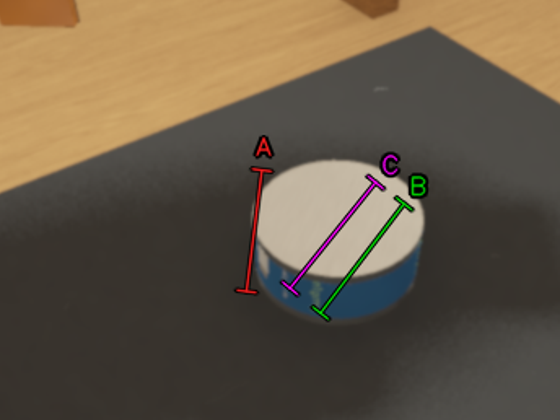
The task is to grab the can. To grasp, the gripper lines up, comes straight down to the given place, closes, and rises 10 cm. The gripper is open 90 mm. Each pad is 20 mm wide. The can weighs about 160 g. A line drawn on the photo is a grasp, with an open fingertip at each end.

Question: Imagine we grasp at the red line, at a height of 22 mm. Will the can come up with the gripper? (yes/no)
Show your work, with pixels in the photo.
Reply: Open fingertips: (246, 291) and (261, 170)
Way in: clear.
The fingers overlap it by 13 mm from their tips.
They only catch its edge, so the first finger pushes it aside.
Answer: no
